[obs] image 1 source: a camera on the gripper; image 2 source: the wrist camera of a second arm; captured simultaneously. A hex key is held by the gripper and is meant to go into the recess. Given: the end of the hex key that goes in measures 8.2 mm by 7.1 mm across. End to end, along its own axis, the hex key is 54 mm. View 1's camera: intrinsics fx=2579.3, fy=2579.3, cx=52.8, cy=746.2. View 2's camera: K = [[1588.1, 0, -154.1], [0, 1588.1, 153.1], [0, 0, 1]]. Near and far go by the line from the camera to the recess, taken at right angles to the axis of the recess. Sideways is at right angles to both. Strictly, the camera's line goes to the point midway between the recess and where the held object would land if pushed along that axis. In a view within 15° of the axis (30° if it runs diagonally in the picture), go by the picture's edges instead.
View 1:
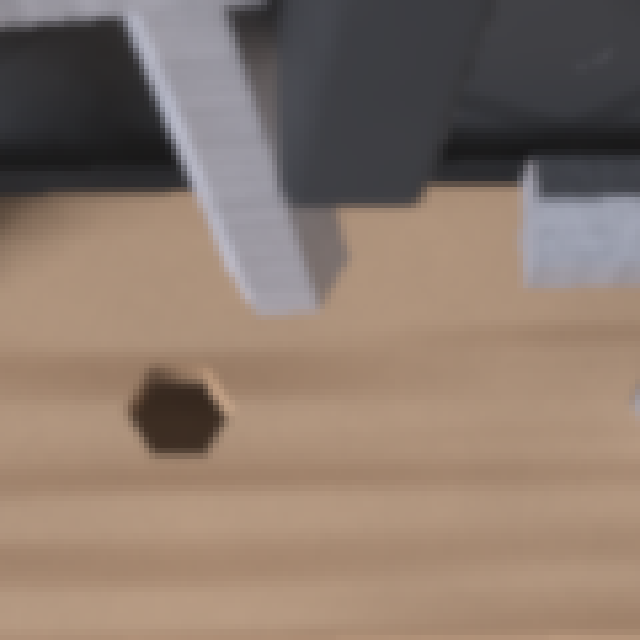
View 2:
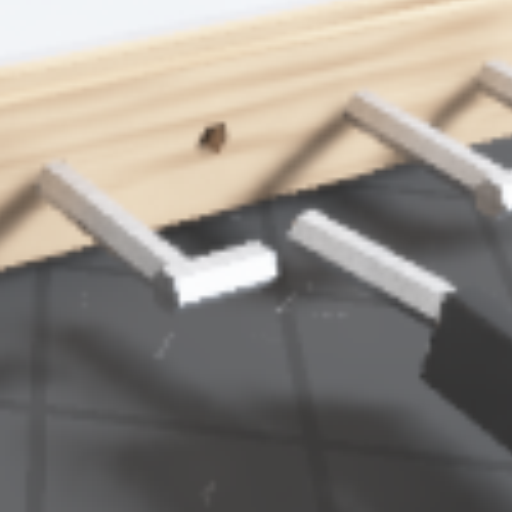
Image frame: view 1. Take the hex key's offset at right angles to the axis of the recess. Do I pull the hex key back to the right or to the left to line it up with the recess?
left
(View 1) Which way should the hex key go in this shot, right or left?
It should go left.
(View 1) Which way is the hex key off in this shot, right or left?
It's off to the right.
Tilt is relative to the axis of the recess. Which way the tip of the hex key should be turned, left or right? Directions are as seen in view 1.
It should be turned to the left.
